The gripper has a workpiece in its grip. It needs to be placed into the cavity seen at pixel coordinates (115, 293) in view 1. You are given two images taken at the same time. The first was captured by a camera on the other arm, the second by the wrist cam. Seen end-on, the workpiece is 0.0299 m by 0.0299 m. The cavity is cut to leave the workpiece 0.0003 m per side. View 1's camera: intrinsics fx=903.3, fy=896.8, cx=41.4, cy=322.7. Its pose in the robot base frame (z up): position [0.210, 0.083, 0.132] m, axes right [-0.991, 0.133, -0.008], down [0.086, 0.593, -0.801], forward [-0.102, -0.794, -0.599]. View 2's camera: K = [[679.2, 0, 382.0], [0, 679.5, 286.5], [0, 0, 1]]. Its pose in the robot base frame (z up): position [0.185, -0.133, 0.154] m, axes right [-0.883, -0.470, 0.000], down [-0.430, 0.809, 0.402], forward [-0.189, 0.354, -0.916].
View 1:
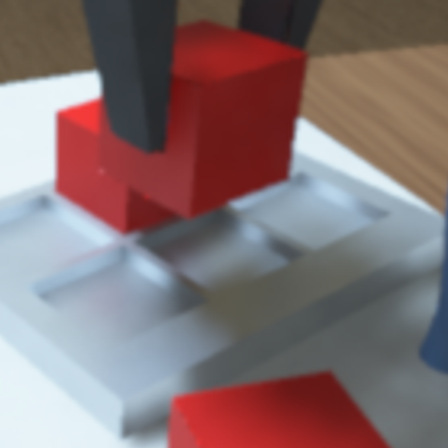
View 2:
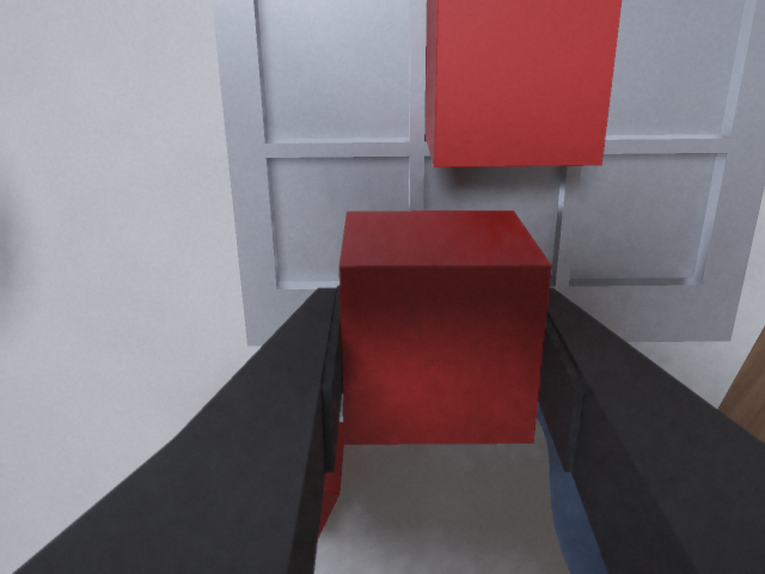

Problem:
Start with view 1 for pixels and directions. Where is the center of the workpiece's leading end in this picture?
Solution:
(191, 175)
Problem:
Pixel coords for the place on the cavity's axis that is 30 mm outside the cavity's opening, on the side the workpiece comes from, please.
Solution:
(121, 179)
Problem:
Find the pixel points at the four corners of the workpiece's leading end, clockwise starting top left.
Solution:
(97, 170), (194, 137), (289, 181), (188, 220)
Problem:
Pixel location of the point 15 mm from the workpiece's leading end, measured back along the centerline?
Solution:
(197, 111)
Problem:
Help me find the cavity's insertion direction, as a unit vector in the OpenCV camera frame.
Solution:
[0.01, 0.80, 0.60]
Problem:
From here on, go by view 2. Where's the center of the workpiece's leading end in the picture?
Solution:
(428, 287)
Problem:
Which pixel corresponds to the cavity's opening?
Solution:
(340, 225)
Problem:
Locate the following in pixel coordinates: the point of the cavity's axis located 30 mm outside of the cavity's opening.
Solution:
(331, 278)
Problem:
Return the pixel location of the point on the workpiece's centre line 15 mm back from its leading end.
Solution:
(434, 321)
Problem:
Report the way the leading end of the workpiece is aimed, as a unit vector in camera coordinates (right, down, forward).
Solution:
[-0.01, -0.38, 0.93]
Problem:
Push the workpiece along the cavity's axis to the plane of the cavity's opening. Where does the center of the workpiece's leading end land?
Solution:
(420, 239)
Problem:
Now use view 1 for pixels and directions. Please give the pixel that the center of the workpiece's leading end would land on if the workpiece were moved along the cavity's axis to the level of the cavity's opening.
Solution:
(181, 274)
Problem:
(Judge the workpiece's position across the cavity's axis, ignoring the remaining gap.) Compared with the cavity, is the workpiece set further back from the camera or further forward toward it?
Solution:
Further back
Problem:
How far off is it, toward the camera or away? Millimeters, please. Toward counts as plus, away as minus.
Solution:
-9.9 mm
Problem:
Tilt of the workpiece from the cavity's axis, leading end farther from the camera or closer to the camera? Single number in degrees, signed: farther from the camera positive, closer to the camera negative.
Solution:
-2
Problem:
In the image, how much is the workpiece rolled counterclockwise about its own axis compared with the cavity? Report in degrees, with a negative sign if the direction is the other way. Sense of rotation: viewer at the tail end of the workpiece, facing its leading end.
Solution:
-1
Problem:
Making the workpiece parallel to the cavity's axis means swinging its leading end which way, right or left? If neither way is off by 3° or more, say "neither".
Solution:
neither
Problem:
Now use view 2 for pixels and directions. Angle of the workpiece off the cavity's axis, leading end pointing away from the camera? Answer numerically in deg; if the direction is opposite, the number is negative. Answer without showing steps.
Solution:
2
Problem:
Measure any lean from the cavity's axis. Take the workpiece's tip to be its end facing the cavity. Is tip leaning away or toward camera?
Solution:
away
